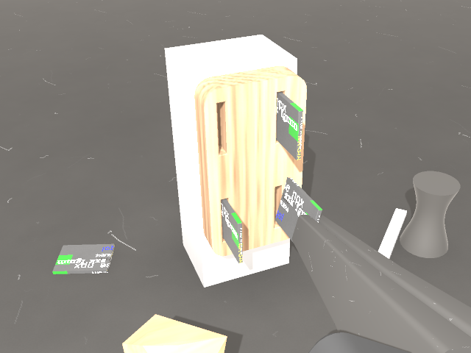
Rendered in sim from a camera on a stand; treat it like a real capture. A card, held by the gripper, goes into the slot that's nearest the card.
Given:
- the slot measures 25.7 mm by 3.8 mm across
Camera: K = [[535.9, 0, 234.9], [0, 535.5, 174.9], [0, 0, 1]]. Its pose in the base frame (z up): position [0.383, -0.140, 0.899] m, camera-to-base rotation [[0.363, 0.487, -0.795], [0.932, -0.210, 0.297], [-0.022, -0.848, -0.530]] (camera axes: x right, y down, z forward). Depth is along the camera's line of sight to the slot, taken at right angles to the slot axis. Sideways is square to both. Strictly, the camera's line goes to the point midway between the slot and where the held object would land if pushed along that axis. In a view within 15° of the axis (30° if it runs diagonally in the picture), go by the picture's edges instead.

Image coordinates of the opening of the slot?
[278, 207]

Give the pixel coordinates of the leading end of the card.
[282, 198]

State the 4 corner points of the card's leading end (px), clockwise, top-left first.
[287, 177], [290, 177], [278, 219], [274, 219]

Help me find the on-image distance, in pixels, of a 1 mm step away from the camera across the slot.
1.4

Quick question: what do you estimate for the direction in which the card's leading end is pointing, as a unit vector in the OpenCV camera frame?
[-0.35, -0.44, 0.83]

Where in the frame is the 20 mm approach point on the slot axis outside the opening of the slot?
[296, 229]

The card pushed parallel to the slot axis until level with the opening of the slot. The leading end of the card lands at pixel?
[278, 194]

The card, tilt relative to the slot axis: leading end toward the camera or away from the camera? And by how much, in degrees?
3.0 deg away

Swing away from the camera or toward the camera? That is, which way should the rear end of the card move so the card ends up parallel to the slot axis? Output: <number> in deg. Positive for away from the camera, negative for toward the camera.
+3.0

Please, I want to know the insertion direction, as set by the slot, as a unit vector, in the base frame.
[-1.00, 0.00, 0.00]

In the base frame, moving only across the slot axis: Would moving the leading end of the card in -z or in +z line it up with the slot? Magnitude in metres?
0.0082 m -z

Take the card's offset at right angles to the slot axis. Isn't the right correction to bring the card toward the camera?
No

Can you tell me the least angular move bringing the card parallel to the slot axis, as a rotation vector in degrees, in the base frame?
[0, 3, 1]

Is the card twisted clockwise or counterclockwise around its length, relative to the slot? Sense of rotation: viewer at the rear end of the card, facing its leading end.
Clockwise

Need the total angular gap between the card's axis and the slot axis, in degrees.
3.2
